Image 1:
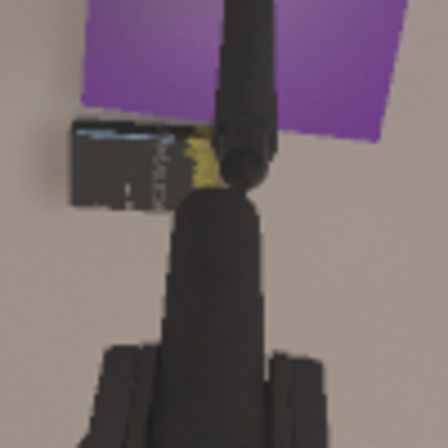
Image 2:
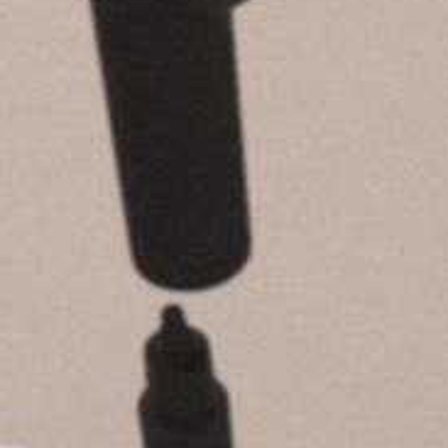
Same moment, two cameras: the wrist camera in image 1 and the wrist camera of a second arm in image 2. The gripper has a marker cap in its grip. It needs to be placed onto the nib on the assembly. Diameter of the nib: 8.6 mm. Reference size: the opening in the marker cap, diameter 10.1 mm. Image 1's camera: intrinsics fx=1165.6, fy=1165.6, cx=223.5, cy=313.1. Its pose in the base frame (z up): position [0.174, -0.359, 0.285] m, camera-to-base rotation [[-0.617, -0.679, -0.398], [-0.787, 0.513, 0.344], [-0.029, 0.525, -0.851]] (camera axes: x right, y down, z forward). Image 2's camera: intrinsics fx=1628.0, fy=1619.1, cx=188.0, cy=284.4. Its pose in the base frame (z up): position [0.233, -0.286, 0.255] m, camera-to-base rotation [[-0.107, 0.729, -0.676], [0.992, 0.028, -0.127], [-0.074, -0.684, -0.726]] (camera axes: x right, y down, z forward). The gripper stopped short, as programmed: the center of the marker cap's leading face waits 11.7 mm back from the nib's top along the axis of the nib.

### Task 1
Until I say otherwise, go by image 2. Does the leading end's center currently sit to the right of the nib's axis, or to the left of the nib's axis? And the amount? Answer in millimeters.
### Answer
Right, 3 mm
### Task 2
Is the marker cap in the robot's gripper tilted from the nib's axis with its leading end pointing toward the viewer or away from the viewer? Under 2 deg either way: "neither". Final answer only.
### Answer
neither
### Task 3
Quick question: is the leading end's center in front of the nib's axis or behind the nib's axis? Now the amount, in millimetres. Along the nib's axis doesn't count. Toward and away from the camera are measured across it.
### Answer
In front, 2 mm
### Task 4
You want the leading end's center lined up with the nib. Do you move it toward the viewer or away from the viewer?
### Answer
Away
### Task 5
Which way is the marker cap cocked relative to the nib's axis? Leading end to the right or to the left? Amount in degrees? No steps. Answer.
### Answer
Right, 1 deg
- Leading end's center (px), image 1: (216, 224)
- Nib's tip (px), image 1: (242, 186)
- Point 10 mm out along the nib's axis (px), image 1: (241, 216)
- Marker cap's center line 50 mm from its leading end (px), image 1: (209, 436)
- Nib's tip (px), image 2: (172, 311)
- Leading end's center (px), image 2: (191, 250)
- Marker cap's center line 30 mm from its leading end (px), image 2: (163, 18)
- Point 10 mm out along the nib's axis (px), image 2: (164, 249)
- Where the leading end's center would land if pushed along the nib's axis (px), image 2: (199, 325)
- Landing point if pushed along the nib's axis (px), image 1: (219, 189)
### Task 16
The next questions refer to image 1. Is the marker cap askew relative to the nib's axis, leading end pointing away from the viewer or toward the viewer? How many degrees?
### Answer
0 deg
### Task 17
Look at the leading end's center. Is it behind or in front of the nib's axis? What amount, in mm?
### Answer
Behind, 1 mm
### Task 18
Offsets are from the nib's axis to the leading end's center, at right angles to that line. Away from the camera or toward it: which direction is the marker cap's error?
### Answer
Away from the camera.
